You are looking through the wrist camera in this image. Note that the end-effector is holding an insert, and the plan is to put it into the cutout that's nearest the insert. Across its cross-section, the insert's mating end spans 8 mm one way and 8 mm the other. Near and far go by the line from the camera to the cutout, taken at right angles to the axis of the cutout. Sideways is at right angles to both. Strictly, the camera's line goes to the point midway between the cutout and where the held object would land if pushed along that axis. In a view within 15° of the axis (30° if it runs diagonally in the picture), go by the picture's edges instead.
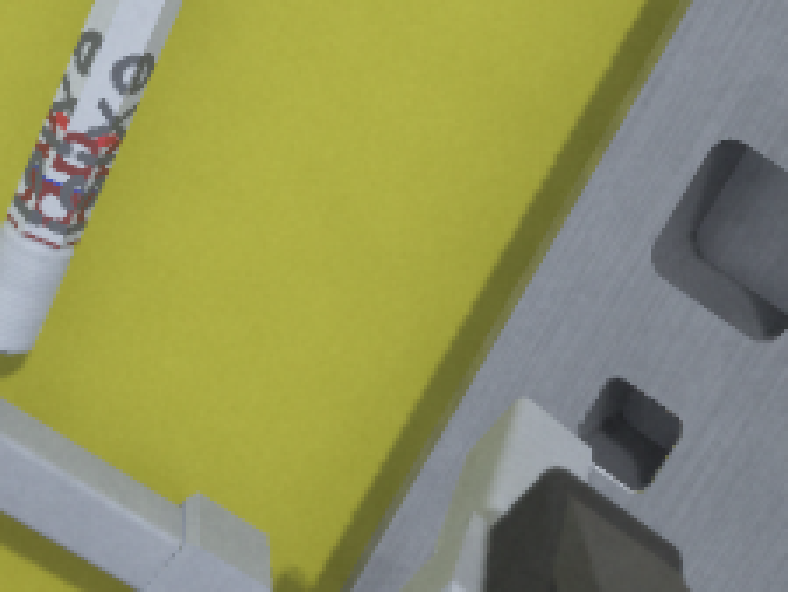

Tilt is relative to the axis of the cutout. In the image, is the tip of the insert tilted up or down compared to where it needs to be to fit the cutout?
up
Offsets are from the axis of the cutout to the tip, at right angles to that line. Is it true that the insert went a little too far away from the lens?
No
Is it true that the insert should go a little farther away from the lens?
Yes
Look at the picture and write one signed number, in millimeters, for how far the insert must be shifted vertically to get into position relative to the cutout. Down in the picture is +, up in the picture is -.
+2.9 mm
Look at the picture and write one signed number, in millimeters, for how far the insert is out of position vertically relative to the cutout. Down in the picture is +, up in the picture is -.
-2.9 mm
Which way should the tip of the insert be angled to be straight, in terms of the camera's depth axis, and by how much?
Toward the camera, 5°
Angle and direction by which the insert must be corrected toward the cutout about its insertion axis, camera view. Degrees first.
11° counterclockwise
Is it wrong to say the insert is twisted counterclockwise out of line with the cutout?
Yes
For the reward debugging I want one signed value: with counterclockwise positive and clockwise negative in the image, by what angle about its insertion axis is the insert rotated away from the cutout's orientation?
-11°
